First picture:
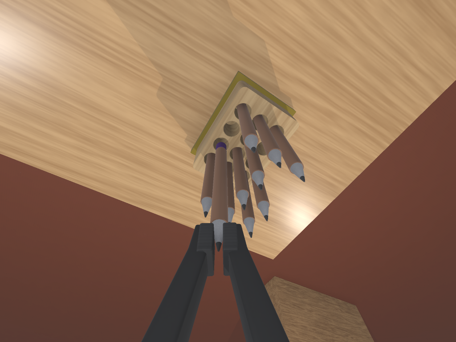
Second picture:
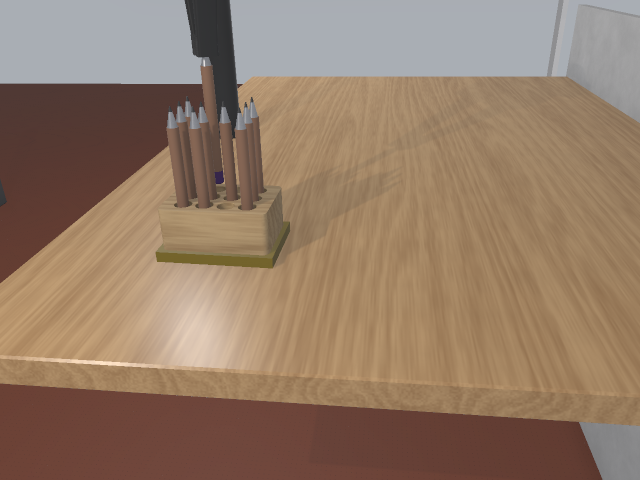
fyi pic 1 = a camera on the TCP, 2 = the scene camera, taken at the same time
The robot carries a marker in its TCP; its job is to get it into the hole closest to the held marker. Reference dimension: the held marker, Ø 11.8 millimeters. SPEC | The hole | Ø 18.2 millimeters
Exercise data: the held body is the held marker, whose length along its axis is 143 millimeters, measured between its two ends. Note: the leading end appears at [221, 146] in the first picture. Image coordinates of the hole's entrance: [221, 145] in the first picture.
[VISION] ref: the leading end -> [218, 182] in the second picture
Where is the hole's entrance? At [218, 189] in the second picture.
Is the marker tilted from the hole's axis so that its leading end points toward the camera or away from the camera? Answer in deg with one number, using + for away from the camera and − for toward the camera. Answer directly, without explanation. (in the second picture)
0
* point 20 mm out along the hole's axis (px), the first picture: [221, 152]
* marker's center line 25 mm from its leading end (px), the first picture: [220, 156]
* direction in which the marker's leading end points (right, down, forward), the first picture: [-0.02, -0.50, 0.86]
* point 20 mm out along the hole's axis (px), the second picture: [216, 171]
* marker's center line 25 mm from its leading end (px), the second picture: [216, 160]
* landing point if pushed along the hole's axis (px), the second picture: [219, 188]
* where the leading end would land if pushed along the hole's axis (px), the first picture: [221, 143]
